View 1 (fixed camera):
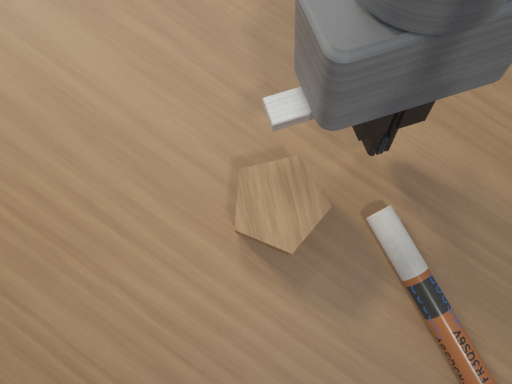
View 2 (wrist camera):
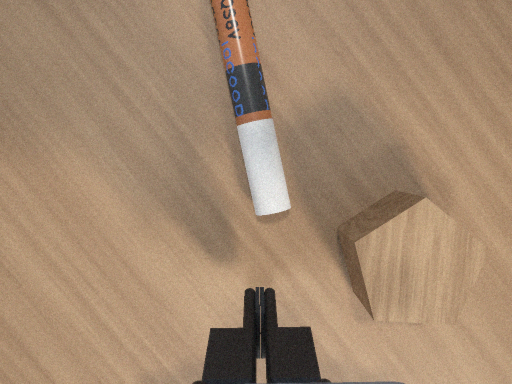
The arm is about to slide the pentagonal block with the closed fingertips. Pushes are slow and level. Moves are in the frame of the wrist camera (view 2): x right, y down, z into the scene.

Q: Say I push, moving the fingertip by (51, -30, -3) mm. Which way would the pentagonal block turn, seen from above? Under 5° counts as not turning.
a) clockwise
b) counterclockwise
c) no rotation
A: a

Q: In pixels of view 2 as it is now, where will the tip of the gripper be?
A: (382, 239)

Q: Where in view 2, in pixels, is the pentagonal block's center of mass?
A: (403, 256)

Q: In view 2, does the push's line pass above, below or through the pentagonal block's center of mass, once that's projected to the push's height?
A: Above it

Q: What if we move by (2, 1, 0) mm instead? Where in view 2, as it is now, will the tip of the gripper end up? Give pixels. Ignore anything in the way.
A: (264, 310)

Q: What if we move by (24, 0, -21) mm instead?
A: (325, 325)

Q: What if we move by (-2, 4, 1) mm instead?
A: (254, 318)

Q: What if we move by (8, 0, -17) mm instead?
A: (280, 322)

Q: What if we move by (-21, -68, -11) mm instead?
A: (207, 146)
